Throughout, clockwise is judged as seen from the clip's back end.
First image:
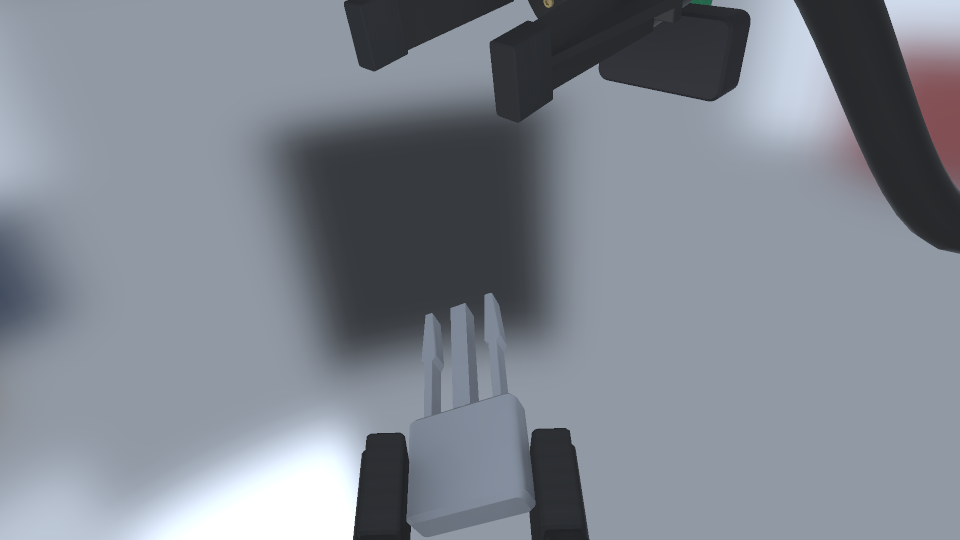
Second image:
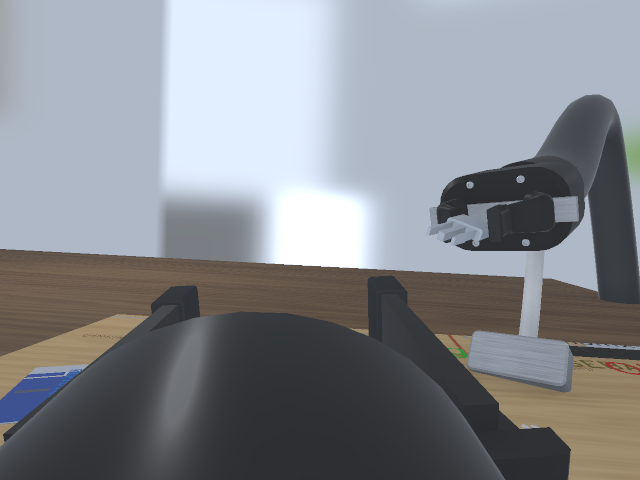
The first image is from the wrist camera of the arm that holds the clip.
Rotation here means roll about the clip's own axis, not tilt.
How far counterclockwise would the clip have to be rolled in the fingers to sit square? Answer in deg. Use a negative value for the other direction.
-23
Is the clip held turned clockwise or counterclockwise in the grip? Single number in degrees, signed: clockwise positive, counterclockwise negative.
-23
